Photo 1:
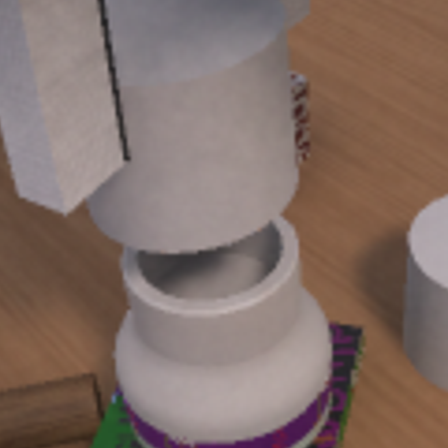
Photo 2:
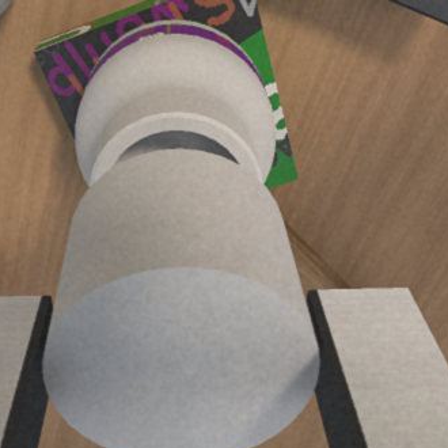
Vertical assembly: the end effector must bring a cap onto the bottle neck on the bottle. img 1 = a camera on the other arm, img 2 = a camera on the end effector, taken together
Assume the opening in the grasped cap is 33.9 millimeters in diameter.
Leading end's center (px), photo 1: (192, 184)
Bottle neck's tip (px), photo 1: (209, 248)
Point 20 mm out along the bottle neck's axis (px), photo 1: (198, 160)
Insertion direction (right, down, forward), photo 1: [-0.03, 0.65, 0.76]
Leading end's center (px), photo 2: (177, 248)
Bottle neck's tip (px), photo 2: (176, 200)
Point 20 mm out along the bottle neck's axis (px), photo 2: (177, 257)
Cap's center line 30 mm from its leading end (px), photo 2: (181, 373)
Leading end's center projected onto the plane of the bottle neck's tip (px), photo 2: (176, 209)
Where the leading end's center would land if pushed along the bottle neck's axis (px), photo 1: (200, 245)

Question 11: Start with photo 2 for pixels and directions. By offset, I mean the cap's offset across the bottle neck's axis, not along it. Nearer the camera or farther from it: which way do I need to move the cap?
Nearer the camera.

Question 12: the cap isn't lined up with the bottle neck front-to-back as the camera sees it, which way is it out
back, away from the camera

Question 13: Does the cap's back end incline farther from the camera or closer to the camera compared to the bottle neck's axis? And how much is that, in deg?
Farther, 2°

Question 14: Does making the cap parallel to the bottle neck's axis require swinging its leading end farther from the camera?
Yes

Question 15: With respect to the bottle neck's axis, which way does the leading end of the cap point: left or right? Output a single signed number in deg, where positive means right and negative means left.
0

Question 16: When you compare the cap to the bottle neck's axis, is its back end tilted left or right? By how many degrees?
0°
